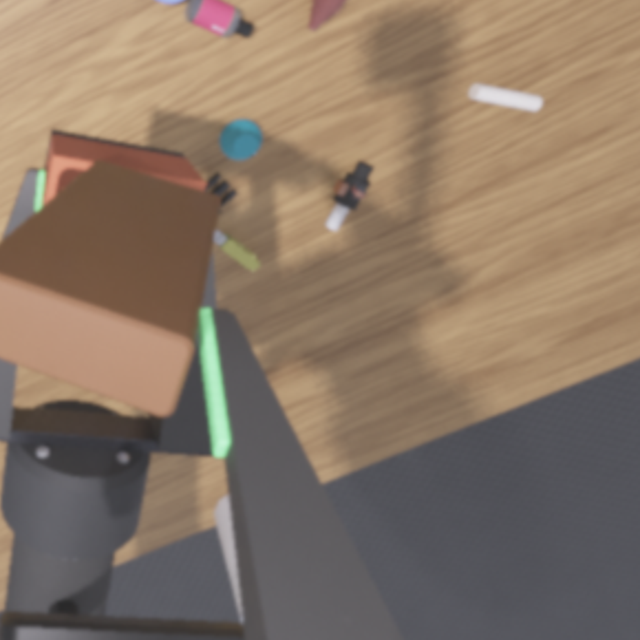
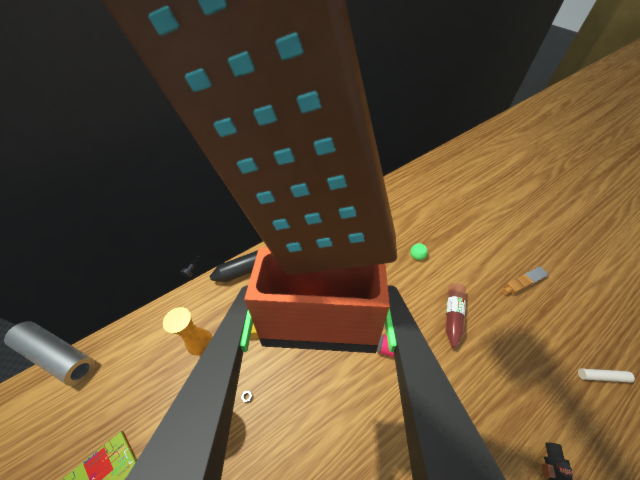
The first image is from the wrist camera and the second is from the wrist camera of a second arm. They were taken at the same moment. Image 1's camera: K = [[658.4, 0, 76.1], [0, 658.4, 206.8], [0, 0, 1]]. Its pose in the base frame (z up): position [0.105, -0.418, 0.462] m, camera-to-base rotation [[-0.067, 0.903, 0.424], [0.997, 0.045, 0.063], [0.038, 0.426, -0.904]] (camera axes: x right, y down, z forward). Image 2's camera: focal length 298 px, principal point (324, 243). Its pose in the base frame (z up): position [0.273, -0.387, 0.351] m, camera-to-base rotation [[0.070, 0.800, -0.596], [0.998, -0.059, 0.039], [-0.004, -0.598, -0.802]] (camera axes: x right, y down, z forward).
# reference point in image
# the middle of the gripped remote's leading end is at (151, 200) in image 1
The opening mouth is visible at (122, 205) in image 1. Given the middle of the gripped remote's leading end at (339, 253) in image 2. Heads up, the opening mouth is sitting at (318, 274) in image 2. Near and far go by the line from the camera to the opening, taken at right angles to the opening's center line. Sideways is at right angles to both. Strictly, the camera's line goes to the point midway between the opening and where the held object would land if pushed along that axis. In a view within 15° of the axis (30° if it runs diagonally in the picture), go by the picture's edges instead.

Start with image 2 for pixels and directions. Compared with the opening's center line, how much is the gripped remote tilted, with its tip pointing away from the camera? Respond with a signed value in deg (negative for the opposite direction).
-2

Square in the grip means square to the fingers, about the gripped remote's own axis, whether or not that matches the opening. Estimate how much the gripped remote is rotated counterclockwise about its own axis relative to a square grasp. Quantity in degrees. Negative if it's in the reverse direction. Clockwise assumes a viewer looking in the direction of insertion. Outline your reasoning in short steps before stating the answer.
Across its tip, its midline runs from (290, 260) to (394, 246)
Square in the fingers, that would run from (289, 269) to (392, 236)
So it's rolled about 13° clockwise
Answer: -13

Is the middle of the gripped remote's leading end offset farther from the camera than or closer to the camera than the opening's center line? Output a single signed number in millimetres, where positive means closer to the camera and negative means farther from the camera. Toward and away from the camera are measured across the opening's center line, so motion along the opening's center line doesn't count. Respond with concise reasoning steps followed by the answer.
Image 2: tip at (339, 253), opening at (318, 274)
Image 1: tip at (151, 200), opening at (122, 205)
Let g be the gap along the axis, d the offset away from image 2's camera, and s the offset to the right in image 2
s ≈ 8.6 mm
In image 2 it looks 8.5 mm out along the axis: 0.6 g + 0.8 d - 0.04 s = 8.5
In image 1 it looks 1.7 mm out along the axis: 0.35 g - 0.82 d + 0.44 s = 1.7
Solving: g = 7.2 mm, d = 5.6 mm
Answer: -5.6

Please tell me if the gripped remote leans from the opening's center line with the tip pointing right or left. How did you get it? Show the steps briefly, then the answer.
Tip at (339, 253)
50 mm back along its center line: (294, 148)
If it were straight, that would be at (344, 144)
The difference has a component of 50.7 px left
At about 3.3 px/mm, that's 50.7 / 3.3 = 15.4 mm
Its rear end leans asin(15.4 / 50) = 18° that way, so its tip points right
Answer: right

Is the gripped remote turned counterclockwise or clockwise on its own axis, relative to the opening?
clockwise

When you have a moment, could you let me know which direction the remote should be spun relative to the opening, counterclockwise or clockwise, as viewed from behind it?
Counterclockwise

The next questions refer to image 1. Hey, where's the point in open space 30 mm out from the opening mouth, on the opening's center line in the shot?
(133, 235)

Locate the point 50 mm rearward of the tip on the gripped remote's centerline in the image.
(126, 242)

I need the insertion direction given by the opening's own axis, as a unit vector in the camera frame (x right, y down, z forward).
[-0.05, -0.33, 0.94]

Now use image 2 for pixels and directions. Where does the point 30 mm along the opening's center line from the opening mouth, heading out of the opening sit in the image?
(317, 223)

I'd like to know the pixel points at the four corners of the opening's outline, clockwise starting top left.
(264, 252), (378, 257), (381, 299), (253, 293)

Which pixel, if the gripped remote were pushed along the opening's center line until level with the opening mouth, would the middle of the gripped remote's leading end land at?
(338, 264)

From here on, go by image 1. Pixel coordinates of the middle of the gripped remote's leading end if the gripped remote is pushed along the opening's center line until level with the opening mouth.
(148, 193)

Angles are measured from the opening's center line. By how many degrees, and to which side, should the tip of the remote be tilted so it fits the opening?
14° to the left

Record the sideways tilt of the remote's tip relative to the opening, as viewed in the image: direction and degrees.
Right, 14°

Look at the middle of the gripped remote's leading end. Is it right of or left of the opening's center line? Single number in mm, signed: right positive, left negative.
10.3

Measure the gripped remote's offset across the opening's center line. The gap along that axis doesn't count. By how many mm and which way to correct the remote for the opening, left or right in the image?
10.3 mm left
